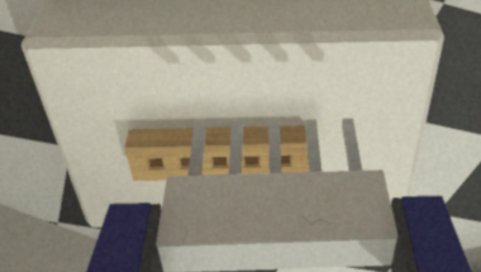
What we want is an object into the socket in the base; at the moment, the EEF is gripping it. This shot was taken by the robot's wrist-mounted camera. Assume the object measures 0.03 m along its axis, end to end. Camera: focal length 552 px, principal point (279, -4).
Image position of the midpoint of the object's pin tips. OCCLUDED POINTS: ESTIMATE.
(274, 124)
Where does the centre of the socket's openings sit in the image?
(219, 162)
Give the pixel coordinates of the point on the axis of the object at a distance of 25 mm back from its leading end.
(277, 231)
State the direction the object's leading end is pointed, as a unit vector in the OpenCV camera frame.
[-0.03, -0.58, 0.81]
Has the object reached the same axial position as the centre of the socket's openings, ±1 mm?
No
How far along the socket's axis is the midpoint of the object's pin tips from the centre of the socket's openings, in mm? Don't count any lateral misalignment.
6.7 mm
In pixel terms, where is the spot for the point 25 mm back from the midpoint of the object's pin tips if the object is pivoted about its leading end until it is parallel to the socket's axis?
(275, 231)
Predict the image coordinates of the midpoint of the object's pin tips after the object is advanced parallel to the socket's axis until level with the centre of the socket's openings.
(273, 101)
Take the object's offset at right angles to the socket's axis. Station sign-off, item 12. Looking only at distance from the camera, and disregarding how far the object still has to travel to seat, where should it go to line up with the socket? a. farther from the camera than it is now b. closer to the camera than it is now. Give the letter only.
a
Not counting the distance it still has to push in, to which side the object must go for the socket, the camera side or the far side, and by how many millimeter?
To the far side, 22.3 mm.
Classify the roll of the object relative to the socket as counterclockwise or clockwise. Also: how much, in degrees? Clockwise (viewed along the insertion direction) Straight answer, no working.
0 degrees
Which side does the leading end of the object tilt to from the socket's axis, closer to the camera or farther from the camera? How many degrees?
0 degrees
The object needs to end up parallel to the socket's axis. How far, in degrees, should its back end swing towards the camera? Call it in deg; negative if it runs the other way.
0
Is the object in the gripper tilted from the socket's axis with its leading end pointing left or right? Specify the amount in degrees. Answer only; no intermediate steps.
0 degrees
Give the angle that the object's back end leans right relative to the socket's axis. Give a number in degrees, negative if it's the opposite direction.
0
